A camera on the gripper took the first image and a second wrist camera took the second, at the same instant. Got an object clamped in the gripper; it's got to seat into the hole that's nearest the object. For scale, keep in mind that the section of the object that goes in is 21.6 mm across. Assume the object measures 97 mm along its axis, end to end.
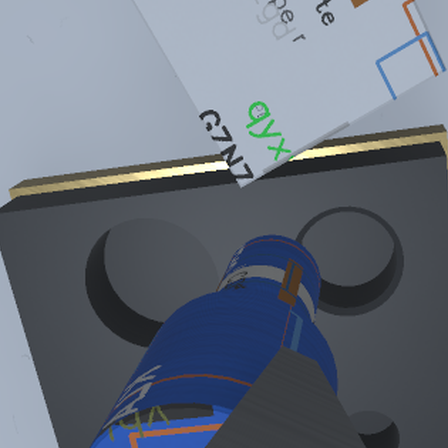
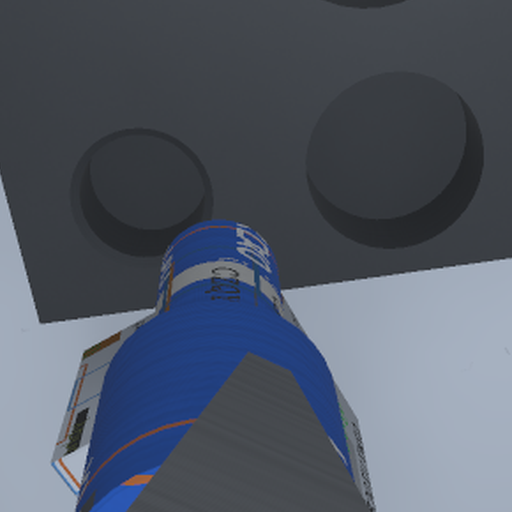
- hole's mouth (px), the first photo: (347, 263)
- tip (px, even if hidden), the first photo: (274, 278)
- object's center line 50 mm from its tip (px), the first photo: (245, 368)
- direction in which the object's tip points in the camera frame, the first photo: [0.07, -0.45, 0.89]
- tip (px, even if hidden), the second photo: (219, 272)
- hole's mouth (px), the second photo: (141, 200)
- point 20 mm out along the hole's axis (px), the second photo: (133, 231)
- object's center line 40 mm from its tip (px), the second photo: (219, 364)
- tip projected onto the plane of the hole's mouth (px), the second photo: (222, 222)
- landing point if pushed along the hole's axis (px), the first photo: (284, 243)
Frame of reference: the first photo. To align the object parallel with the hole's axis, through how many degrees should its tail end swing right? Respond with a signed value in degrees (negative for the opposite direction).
1
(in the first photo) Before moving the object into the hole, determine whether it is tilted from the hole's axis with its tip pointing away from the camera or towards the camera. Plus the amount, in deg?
towards, 1 degree
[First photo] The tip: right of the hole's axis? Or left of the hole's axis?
left
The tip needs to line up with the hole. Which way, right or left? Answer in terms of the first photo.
right
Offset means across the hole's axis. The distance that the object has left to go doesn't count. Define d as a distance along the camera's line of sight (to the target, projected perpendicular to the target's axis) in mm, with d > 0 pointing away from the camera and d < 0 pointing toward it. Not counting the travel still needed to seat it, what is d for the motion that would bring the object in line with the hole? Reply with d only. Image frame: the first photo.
2.6
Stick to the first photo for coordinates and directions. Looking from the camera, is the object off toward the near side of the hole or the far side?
Near side
